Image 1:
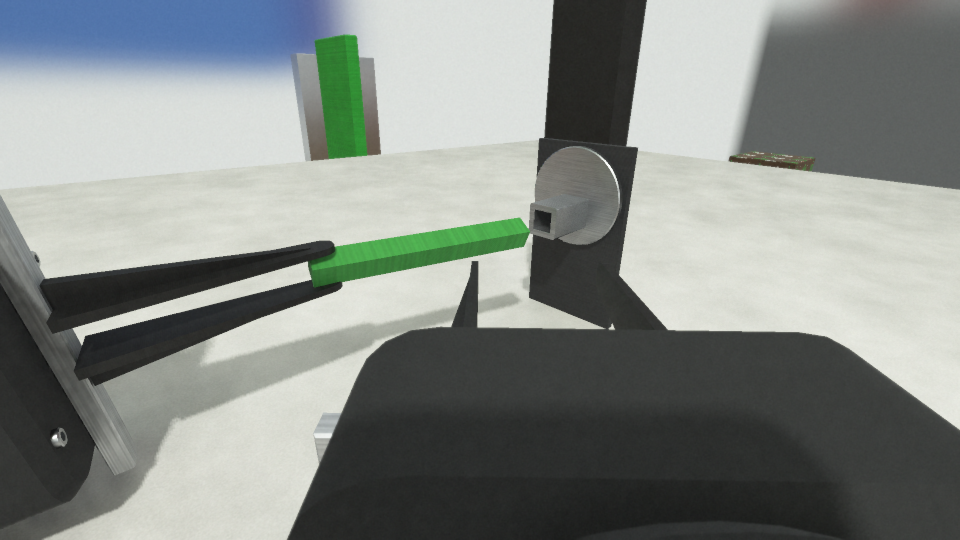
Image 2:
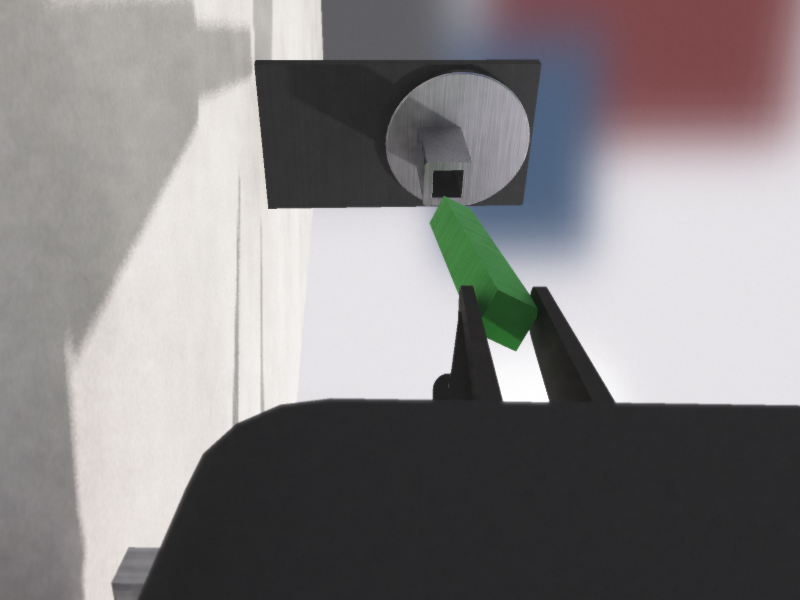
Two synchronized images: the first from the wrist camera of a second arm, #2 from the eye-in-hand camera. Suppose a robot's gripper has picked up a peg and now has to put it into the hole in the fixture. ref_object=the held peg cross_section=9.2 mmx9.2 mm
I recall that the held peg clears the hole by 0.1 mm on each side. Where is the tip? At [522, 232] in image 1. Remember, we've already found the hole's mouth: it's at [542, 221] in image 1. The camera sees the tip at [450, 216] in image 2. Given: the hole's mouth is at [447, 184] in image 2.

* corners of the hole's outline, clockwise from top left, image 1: [534, 209], [551, 213], [549, 233], [533, 228]
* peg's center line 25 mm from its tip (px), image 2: [461, 237]
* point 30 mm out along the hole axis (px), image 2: [459, 234]
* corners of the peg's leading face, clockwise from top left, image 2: [444, 195], [471, 209], [456, 236], [429, 223]
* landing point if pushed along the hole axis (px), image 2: [444, 189]
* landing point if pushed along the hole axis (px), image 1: [544, 224]
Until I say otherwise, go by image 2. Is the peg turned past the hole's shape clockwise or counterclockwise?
clockwise
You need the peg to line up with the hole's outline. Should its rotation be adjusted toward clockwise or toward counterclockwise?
It should be adjusted toward counterclockwise.
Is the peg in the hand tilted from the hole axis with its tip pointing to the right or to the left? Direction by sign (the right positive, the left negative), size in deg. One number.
-4
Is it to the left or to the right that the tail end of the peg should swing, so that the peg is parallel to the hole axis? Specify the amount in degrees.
4° left
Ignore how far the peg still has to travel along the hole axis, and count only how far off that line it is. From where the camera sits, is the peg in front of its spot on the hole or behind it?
behind
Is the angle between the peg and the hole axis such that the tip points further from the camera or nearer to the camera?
further
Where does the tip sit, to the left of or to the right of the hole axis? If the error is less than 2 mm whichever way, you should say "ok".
ok
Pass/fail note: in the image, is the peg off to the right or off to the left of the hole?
Off to the left
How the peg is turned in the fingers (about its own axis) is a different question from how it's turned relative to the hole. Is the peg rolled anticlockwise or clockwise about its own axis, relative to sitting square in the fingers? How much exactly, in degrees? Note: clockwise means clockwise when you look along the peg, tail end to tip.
26° clockwise
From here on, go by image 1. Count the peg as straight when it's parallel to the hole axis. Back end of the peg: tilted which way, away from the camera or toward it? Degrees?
Away from the camera, 16°
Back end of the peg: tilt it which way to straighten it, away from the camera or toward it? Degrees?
Toward the camera, 16°
